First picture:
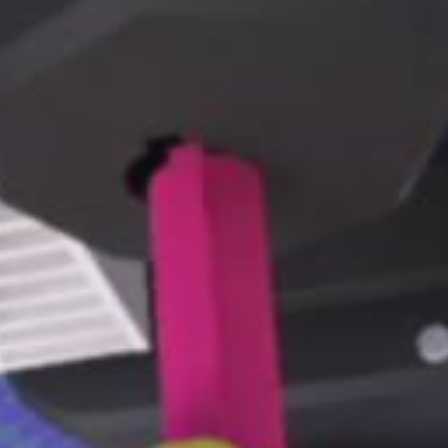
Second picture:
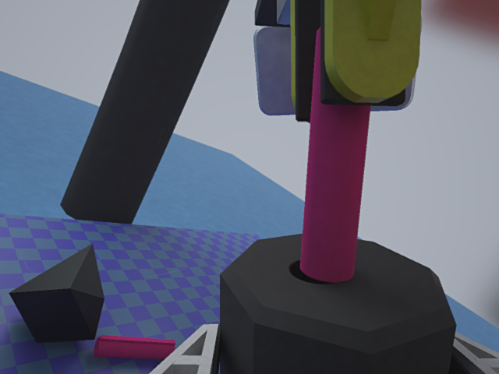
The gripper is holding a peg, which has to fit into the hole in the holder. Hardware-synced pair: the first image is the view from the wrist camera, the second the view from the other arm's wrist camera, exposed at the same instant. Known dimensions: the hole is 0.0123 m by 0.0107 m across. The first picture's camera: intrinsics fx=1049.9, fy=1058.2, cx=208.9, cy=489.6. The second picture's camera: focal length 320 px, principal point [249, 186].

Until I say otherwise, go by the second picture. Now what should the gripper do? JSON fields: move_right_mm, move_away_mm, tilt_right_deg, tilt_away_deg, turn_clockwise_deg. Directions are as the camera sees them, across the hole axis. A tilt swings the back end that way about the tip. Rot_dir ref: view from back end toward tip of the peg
{"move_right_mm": -1.9, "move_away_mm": 0.5, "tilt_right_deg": -1, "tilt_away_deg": -2, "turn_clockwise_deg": 0}

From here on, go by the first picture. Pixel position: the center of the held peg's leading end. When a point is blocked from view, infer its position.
[204, 184]

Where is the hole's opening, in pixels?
[183, 179]

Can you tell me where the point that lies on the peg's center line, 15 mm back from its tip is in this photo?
[215, 335]

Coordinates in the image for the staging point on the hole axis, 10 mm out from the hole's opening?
[189, 280]

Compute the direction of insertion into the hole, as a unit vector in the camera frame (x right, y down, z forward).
[-0.06, -0.97, 0.25]

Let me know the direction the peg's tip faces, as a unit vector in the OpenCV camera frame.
[-0.07, -0.96, 0.28]

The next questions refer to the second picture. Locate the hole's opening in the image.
[316, 270]

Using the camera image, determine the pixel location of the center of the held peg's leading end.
[326, 271]

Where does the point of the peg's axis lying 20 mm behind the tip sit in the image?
[334, 170]

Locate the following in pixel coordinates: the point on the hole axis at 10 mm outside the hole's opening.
[319, 222]

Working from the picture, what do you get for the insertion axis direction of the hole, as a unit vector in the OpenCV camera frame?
[-0.02, 0.98, 0.21]

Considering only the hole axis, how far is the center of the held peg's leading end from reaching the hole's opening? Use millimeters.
0 mm

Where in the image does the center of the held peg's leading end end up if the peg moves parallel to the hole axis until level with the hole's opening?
[326, 272]

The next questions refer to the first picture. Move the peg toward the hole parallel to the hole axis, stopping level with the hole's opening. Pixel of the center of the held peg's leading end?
[204, 180]
